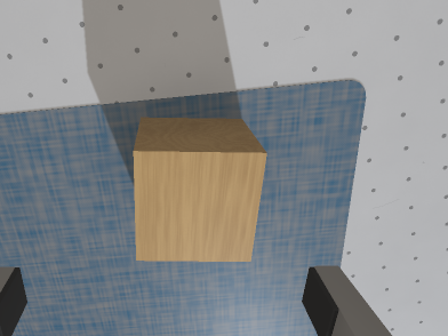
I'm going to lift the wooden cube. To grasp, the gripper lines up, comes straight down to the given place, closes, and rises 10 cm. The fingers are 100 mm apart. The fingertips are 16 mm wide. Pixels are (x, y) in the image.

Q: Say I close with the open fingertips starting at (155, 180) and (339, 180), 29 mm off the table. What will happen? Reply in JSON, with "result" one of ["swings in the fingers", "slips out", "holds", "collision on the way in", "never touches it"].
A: {"result": "collision on the way in"}
